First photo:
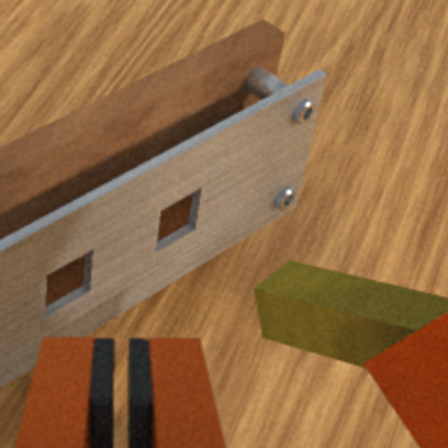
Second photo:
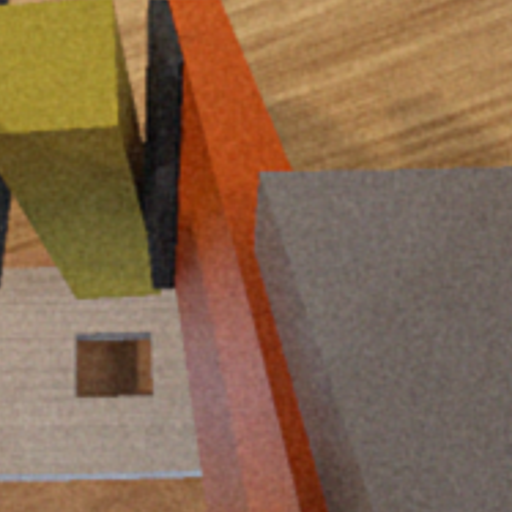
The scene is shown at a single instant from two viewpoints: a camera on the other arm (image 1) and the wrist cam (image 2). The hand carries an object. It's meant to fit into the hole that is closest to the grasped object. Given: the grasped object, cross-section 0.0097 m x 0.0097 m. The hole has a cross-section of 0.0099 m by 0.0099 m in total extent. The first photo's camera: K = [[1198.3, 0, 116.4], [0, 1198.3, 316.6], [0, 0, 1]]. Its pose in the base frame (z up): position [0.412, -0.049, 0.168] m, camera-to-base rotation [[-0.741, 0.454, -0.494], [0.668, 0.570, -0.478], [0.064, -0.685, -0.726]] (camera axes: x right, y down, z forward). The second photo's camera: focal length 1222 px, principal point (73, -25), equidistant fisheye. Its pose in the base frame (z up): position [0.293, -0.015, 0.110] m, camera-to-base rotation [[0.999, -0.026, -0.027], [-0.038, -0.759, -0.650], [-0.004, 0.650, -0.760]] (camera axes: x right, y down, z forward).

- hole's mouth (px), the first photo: (178, 220)
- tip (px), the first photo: (276, 298)
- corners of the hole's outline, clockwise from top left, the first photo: (160, 210), (201, 187), (195, 229), (155, 252)
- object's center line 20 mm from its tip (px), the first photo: (378, 326)
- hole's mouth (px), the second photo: (114, 364)
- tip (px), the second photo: (117, 256)
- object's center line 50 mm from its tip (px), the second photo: (61, 107)
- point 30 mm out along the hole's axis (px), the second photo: (110, 224)
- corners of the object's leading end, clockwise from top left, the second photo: (74, 218), (157, 213), (162, 295), (76, 300)
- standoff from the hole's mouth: 24.0 mm
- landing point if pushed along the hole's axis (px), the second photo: (119, 364)
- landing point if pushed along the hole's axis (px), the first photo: (175, 221)
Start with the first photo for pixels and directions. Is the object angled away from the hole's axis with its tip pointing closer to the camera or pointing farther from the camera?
farther
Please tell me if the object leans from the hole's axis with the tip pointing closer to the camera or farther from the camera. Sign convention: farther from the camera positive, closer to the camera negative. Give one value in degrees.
15
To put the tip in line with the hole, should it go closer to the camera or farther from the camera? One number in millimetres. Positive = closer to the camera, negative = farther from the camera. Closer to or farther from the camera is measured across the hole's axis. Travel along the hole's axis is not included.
-0.5
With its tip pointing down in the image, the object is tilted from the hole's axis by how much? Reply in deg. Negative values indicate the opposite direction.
18
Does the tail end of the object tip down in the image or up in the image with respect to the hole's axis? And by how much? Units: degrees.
up, 18°
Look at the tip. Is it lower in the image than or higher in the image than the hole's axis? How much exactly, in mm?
lower, 0.5 mm
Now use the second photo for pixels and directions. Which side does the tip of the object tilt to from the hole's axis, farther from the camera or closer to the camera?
farther
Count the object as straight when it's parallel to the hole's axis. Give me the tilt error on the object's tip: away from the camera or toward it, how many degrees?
Away from the camera, 23°
